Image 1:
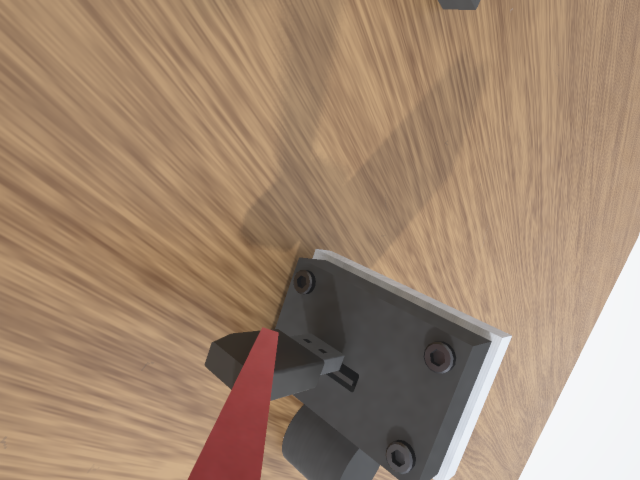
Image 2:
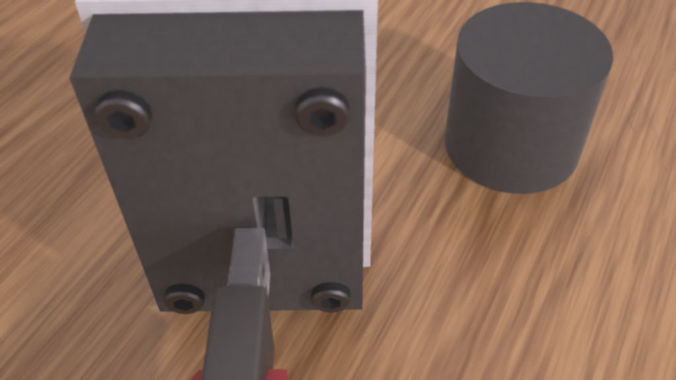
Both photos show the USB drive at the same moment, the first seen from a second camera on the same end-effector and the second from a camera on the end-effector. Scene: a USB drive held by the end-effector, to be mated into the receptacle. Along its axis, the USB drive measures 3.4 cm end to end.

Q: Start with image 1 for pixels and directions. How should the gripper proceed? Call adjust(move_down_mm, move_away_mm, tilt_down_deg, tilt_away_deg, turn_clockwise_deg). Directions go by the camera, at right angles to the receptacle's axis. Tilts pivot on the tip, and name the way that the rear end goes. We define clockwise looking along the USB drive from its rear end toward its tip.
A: adjust(5.6, -1.5, -1, 2, -1)
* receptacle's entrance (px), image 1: [337, 371]
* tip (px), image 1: [325, 351]
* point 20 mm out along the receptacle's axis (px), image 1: [286, 383]
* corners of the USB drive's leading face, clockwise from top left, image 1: [311, 333], [345, 355], [339, 370], [305, 347]
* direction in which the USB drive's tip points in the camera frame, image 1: [0.59, 0.09, 0.80]
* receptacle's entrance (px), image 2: [274, 223]
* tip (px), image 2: [253, 251]
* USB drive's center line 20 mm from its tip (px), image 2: [241, 366]
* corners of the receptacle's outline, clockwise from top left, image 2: [252, 196], [288, 196], [293, 248], [260, 248]
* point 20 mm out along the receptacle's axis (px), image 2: [265, 340]
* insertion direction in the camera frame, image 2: [0.00, -0.76, 0.65]
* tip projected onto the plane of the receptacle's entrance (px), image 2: [254, 242]
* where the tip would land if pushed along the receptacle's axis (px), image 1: [329, 350]
